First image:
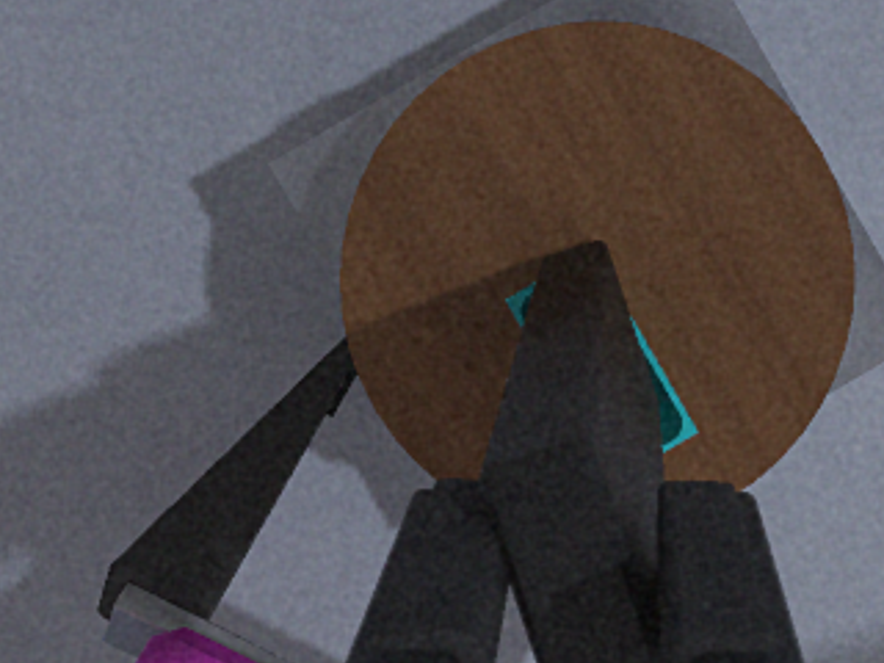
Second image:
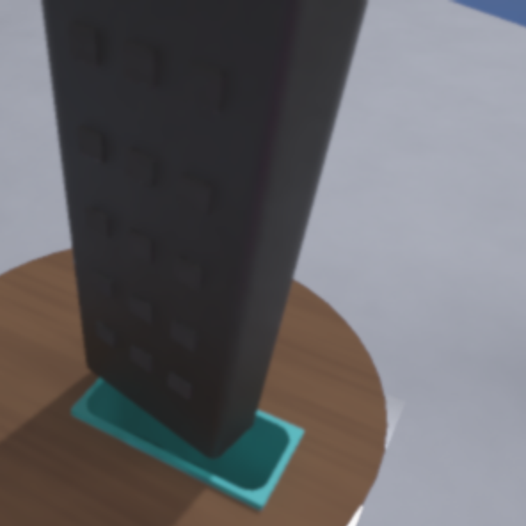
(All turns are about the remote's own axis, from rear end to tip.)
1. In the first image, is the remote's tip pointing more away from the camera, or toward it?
away

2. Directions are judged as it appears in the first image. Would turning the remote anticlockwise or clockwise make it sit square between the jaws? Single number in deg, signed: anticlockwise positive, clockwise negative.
-19

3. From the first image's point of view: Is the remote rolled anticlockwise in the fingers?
yes
